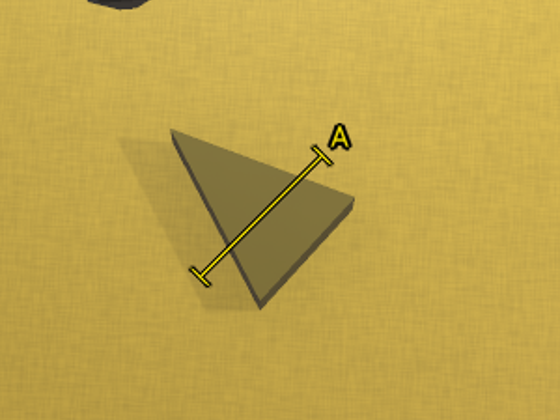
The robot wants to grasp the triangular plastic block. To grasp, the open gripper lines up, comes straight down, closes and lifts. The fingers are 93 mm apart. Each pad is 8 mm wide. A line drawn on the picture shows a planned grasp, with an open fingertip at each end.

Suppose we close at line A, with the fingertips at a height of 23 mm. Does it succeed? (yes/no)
yes
